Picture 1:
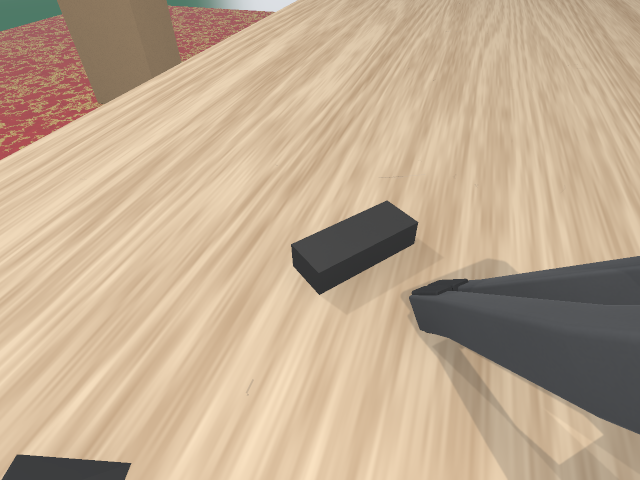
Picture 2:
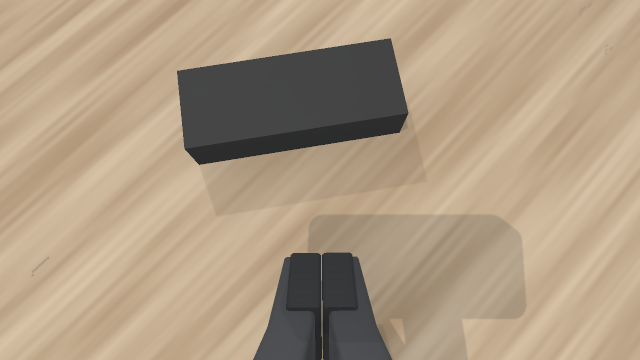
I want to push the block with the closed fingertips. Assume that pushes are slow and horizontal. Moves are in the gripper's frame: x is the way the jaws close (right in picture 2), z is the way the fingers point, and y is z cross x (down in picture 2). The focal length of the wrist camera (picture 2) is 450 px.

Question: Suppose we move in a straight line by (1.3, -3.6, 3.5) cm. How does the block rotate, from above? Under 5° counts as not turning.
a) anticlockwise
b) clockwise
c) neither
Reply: a

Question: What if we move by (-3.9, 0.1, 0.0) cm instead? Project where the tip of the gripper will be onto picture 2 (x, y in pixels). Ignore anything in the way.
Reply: (162, 284)
